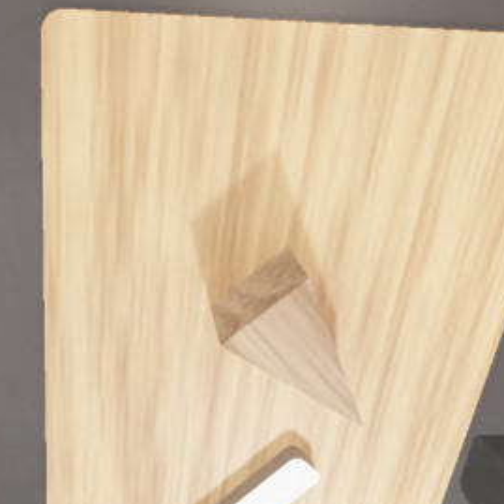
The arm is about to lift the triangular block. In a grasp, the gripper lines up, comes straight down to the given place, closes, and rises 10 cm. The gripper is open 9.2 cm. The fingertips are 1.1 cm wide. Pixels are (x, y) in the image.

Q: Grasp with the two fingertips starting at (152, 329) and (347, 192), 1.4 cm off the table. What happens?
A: The fingers miss it, and close on air.
